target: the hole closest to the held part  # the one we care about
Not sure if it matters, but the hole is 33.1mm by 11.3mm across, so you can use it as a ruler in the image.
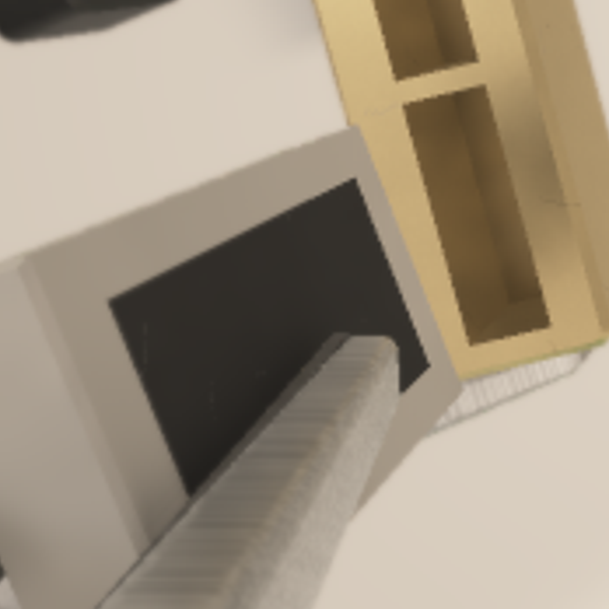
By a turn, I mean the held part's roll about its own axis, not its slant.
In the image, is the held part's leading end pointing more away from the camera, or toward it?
away
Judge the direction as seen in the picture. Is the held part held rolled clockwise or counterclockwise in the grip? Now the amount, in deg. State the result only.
counterclockwise, 21°
